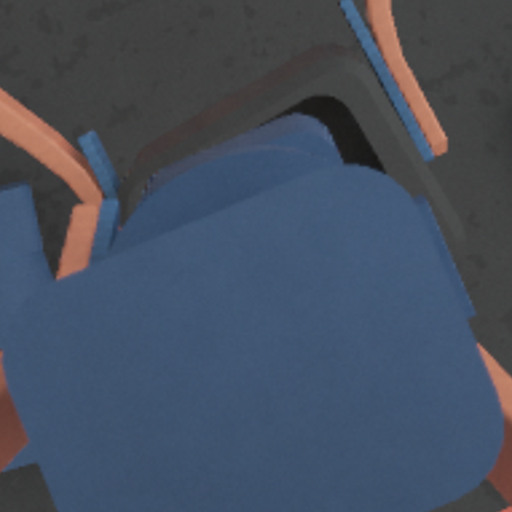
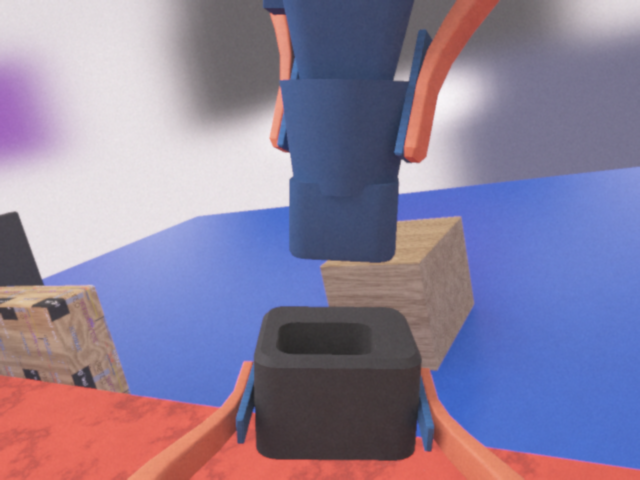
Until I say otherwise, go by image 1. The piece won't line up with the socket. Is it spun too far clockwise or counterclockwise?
It's spun 7° too far clockwise.

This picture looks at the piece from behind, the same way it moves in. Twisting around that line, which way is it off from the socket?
Clockwise.

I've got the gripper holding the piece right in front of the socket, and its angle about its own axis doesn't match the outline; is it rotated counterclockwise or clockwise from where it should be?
It's rotated 7° clockwise from where it should be.

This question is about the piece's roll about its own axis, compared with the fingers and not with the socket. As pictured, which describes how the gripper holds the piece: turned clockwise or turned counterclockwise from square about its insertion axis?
It's held turned counterclockwise from square.

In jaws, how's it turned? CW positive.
-24°

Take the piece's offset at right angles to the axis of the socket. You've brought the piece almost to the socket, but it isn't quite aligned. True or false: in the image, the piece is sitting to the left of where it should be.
True

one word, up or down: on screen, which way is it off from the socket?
up
